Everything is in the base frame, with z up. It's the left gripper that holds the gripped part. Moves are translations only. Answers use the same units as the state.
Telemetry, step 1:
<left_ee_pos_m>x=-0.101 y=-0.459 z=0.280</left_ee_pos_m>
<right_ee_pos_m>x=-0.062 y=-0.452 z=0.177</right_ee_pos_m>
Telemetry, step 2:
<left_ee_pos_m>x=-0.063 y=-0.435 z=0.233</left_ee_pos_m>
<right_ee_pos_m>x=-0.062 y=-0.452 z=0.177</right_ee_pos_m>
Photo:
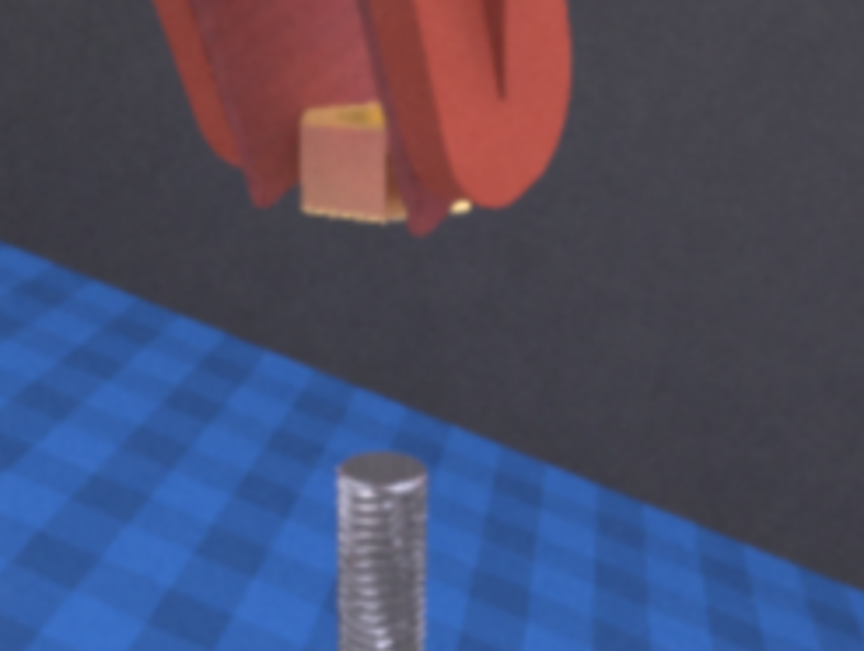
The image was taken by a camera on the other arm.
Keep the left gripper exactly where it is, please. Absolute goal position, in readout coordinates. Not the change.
x=-0.063 y=-0.435 z=0.233
